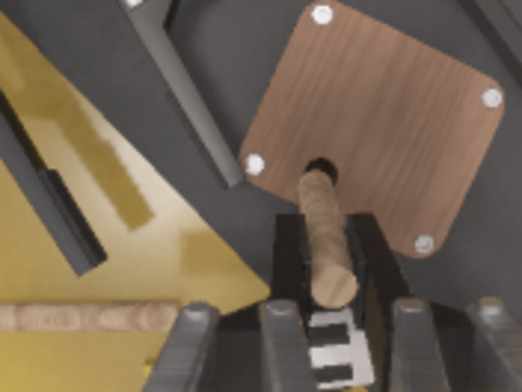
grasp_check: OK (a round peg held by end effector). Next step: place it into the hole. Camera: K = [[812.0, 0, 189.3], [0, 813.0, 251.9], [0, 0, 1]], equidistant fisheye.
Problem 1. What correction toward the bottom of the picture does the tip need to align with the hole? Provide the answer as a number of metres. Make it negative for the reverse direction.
-0.003
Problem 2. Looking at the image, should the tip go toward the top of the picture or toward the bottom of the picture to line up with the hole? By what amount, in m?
0.003 m up
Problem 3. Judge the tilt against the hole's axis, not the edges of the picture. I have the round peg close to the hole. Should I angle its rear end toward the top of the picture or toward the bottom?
Top
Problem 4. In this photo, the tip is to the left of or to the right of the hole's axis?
Left
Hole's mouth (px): (320,175)
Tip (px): (315,187)
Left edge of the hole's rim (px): (303,174)
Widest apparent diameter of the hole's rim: 35 px
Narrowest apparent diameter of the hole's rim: 34 px
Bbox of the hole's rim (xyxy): [303, 157, 338, 192]
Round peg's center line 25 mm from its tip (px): (321,217)
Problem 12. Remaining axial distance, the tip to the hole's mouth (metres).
Hard to tell when looking along the axis: probably 0.000 to 0.011 m. A look from the side would settle it.
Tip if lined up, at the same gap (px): (321,175)
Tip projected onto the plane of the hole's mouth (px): (314,186)
